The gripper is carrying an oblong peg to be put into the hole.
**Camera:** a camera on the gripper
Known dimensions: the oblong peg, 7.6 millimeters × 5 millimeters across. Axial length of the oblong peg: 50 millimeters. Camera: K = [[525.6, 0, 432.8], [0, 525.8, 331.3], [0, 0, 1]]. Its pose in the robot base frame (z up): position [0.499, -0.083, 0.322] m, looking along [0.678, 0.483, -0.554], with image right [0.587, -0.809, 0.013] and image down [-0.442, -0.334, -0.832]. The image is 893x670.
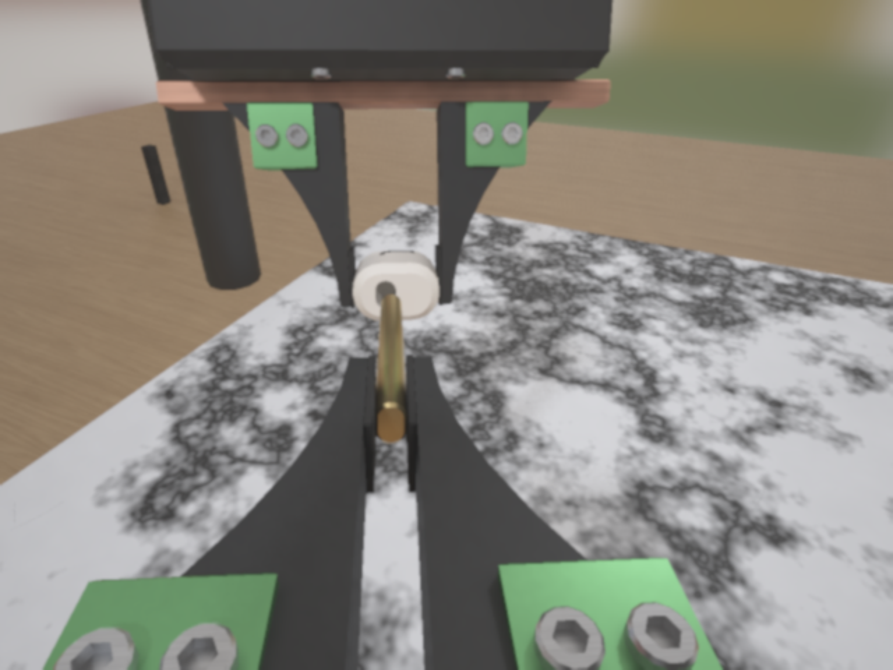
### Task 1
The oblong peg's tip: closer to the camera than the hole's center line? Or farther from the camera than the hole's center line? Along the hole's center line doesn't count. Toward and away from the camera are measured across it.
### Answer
closer
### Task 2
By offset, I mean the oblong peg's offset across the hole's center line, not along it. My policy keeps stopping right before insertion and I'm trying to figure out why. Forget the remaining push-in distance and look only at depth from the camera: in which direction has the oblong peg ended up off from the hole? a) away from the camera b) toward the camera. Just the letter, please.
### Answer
b
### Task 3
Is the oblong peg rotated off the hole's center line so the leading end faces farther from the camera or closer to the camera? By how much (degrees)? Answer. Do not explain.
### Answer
0°
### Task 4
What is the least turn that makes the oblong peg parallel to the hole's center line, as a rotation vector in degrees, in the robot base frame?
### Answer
[0, 0, 0]
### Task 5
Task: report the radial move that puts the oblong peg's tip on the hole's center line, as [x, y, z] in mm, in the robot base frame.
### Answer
[-2.0, 0.8, -6.0]
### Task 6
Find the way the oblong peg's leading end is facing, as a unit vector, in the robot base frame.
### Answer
[0.76, 0.63, -0.17]
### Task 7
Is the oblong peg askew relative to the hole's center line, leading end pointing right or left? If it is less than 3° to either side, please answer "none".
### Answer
none
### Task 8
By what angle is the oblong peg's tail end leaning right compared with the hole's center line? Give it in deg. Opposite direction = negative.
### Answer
0
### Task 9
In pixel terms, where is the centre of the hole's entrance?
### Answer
(385, 294)
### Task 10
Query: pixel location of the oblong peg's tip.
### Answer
(391, 308)
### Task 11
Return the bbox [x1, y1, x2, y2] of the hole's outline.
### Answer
[375, 280, 396, 308]
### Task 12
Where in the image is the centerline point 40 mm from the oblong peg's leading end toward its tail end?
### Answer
(391, 393)
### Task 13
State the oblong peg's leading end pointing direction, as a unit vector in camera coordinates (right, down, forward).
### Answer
[-0.07, -0.41, 0.91]
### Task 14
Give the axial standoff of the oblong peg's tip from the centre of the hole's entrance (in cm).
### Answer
2.65 cm
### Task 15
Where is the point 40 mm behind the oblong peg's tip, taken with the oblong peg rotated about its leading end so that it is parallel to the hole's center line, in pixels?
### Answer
(391, 393)
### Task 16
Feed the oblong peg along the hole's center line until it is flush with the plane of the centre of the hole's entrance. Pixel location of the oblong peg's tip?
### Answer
(391, 274)
